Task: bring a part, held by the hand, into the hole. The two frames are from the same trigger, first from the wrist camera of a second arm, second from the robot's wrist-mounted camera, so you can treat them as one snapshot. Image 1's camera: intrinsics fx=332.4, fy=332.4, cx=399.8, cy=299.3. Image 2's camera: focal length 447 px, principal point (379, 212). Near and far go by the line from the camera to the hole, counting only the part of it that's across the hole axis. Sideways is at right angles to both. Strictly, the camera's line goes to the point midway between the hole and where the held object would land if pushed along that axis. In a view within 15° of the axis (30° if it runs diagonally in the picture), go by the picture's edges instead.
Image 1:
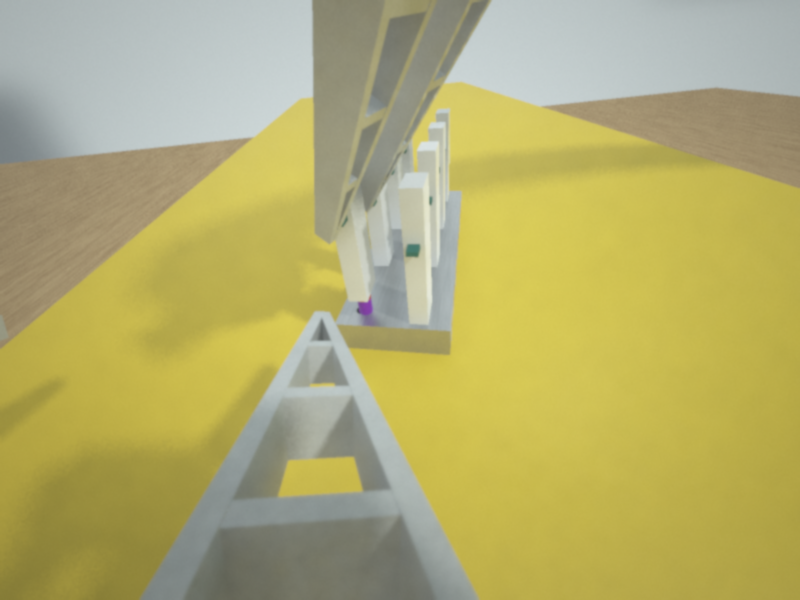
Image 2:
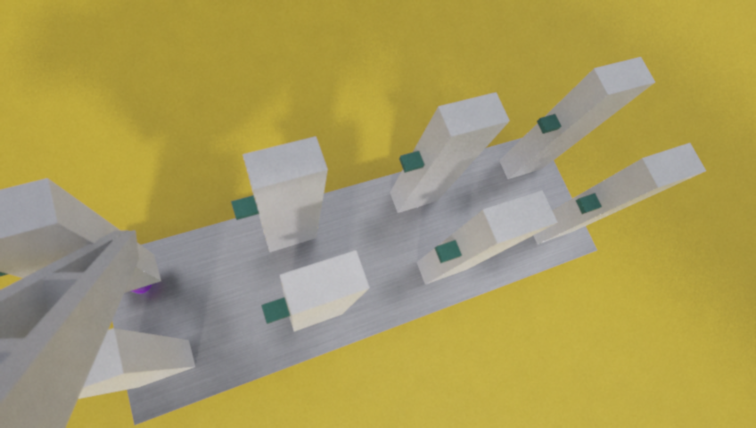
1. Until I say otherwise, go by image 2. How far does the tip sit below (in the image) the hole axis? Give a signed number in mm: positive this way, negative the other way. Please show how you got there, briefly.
Tip at (141, 283), hole at (144, 277)
Gap along the axis ≈ 0.1 mm
Pushed straight in, it lands at (141, 283)
Its miss has a component of 6.6 px toward the bottom of the picture
Scale that way ≈ 3.46 px/mm
Offset = 6.6 / 3.46 = 1.9 mm
So: 1.9
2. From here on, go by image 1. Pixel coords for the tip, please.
(366, 311)
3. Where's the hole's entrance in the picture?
(363, 309)
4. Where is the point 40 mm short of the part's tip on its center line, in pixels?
(352, 232)
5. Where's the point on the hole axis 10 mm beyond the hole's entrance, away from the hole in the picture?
(360, 292)
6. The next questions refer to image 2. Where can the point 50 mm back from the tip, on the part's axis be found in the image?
(62, 245)
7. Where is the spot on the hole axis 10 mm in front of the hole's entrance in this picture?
(133, 271)
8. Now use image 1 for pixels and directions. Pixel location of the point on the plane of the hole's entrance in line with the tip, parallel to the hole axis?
(366, 311)
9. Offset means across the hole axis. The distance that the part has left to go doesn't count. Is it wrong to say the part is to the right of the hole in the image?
No
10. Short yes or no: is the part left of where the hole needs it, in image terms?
No
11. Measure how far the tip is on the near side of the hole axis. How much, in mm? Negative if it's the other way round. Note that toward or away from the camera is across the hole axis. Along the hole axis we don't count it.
1.6
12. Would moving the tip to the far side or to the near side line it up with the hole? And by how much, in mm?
Far side, 1.6 mm
